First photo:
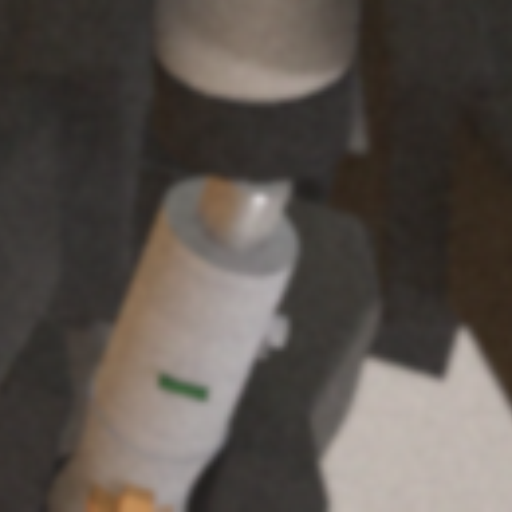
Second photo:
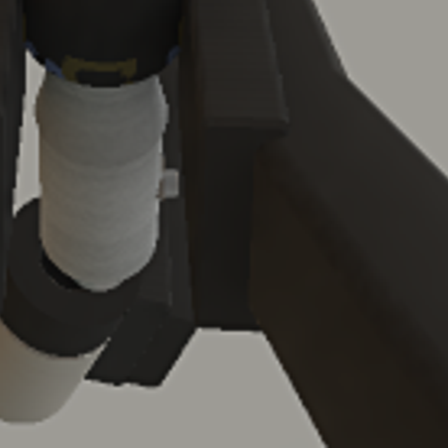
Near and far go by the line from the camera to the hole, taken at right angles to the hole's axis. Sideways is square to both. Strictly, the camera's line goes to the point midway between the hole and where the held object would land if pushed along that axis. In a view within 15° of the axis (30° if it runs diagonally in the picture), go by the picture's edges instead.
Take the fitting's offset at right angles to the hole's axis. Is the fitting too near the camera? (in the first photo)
No
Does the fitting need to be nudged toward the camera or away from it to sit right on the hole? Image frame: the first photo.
Toward it
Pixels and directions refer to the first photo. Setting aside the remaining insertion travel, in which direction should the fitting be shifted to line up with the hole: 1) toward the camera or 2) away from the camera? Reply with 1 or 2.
1
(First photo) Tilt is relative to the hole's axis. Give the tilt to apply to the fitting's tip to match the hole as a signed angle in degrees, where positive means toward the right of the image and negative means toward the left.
-18°
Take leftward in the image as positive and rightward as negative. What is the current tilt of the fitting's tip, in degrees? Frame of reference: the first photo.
-18°
